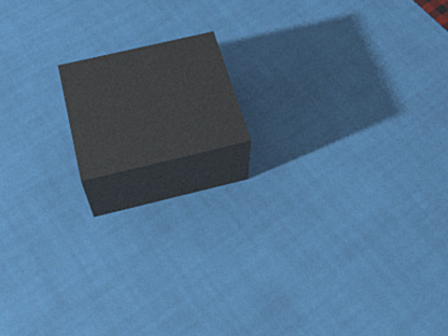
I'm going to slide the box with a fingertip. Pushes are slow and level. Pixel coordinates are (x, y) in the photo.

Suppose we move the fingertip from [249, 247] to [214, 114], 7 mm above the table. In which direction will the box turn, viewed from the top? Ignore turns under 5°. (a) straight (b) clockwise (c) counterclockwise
c
